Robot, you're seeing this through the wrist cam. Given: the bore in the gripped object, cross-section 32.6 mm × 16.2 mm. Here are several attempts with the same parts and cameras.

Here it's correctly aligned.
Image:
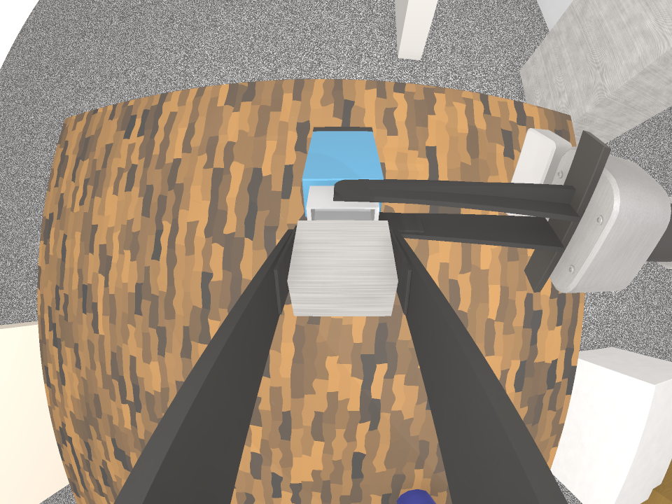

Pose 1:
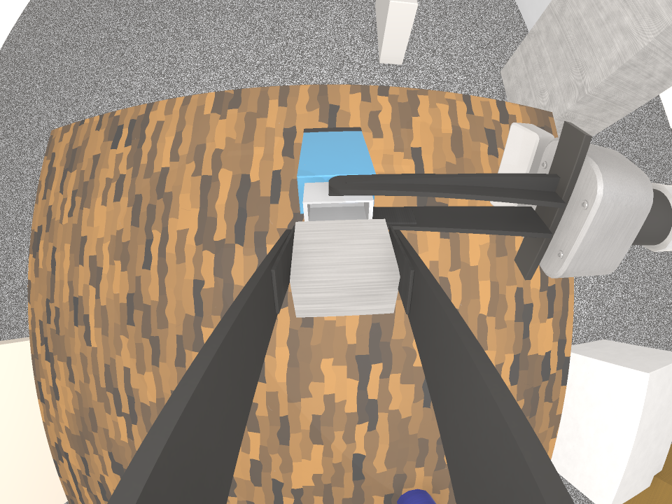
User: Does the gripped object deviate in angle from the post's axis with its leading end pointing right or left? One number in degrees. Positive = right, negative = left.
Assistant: 0

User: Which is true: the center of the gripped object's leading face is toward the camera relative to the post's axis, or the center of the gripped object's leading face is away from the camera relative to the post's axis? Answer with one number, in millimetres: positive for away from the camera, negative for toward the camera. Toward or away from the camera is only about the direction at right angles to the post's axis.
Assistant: +0.1

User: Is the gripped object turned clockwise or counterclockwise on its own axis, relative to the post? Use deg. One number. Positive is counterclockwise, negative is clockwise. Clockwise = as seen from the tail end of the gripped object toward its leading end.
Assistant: 0

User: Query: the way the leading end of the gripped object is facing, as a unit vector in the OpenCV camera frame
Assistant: [-0.05, -0.66, 0.75]

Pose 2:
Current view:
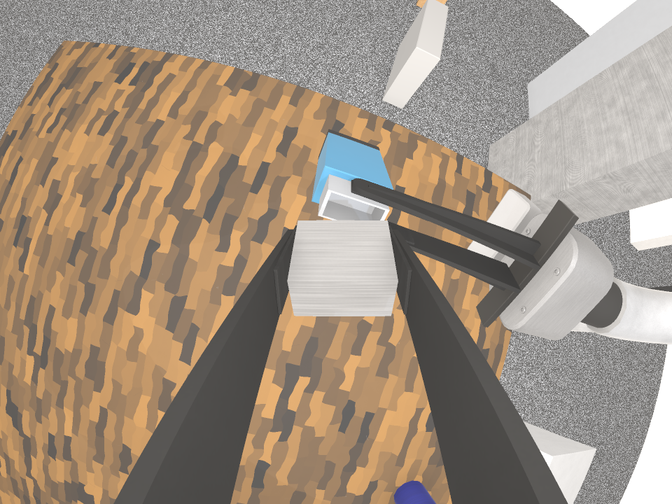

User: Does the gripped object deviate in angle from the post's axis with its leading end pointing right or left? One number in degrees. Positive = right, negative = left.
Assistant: +1

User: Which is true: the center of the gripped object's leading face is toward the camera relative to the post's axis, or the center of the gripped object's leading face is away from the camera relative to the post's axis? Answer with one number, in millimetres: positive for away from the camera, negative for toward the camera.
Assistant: -2.4

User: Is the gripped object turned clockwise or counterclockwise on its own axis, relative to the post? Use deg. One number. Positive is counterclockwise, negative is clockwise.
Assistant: +21

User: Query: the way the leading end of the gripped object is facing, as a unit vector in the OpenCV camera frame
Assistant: [0.01, -0.68, 0.73]

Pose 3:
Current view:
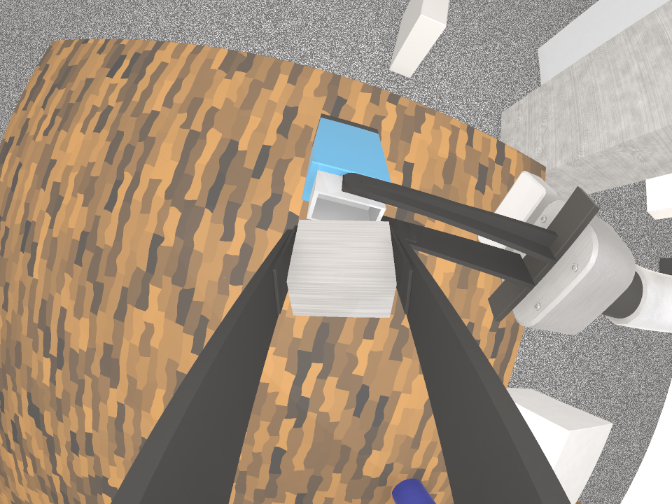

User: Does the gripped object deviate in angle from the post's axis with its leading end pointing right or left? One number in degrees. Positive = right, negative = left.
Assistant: +2

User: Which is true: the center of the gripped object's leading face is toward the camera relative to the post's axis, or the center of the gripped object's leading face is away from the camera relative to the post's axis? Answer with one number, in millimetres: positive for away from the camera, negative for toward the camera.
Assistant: +4.4

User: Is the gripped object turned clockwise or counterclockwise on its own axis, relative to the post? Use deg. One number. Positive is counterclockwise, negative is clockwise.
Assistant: +17

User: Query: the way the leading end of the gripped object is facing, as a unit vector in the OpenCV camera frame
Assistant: [0.04, -0.70, 0.72]

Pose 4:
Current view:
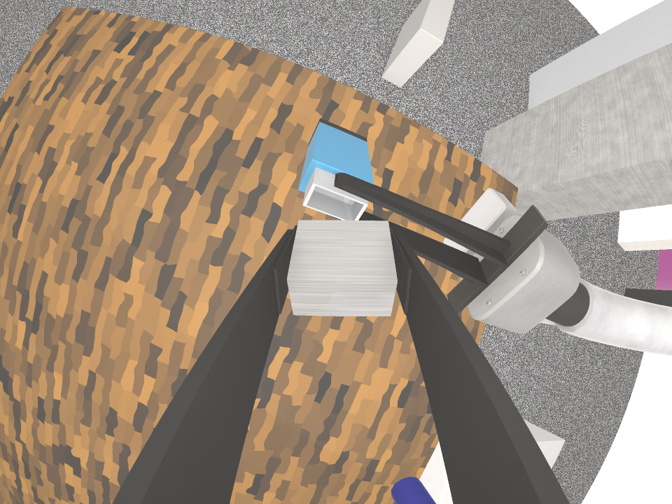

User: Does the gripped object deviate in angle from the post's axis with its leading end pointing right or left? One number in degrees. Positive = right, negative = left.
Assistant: +1

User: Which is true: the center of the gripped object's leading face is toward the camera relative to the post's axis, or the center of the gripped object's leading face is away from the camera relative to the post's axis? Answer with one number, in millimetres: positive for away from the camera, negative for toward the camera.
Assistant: -9.7

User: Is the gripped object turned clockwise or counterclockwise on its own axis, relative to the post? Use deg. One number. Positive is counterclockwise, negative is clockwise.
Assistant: +25

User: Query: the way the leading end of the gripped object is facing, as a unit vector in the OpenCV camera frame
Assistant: [0.02, -0.67, 0.74]

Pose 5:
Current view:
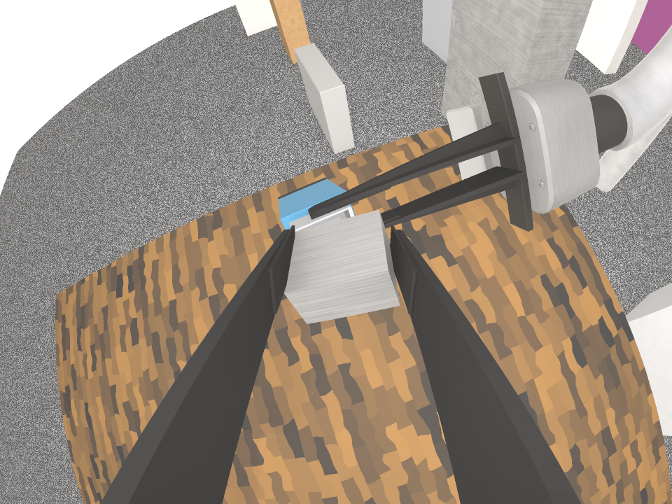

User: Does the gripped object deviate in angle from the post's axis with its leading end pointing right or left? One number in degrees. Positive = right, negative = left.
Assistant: +11

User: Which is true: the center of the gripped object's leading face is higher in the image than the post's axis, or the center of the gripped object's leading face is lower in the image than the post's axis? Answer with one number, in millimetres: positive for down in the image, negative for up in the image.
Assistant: -4.0

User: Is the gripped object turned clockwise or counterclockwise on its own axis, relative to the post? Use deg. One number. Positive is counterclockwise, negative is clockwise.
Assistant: +1

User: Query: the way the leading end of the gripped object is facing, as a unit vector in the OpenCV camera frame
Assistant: [0.01, -0.68, 0.73]

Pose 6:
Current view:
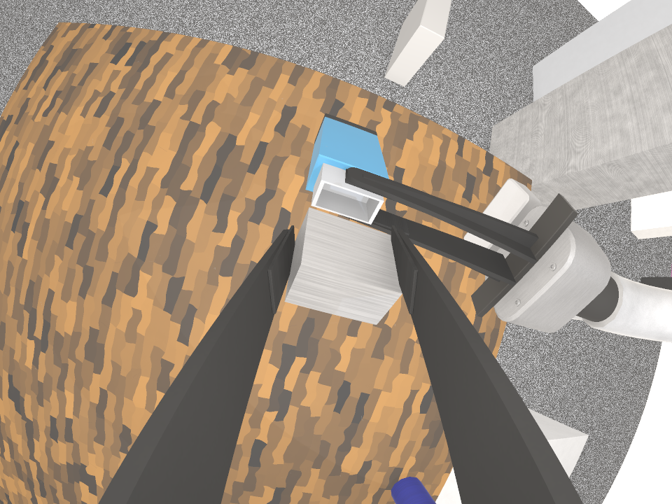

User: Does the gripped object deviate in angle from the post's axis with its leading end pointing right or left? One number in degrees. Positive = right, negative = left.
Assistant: 0

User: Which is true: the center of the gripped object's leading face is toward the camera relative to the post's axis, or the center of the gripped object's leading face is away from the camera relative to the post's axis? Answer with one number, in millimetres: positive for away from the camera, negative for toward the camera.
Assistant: +1.1

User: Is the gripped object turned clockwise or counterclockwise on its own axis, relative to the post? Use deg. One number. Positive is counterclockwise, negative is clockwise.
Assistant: -1

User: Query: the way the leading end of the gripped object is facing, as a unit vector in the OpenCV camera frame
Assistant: [0.00, -0.65, 0.76]

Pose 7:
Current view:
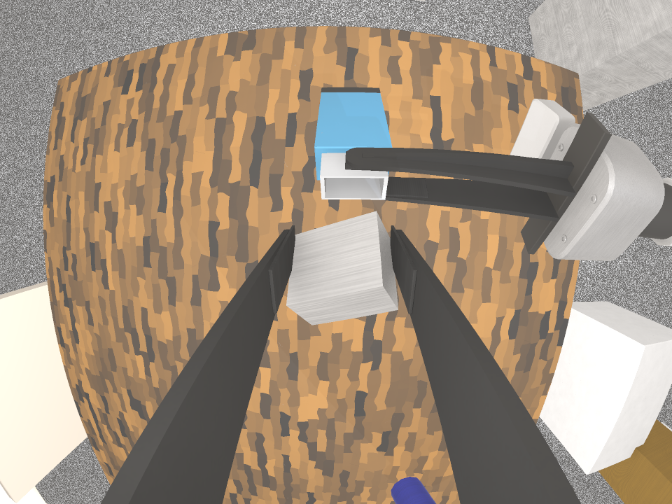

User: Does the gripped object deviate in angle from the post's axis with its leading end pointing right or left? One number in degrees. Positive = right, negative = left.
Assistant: 0

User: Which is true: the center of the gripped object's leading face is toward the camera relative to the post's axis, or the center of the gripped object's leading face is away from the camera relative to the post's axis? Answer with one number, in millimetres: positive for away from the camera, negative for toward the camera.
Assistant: -0.2

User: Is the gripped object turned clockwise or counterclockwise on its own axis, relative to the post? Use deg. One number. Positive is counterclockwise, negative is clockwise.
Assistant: +24

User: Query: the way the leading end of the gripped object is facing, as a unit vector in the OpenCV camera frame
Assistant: [0.01, -0.81, 0.59]
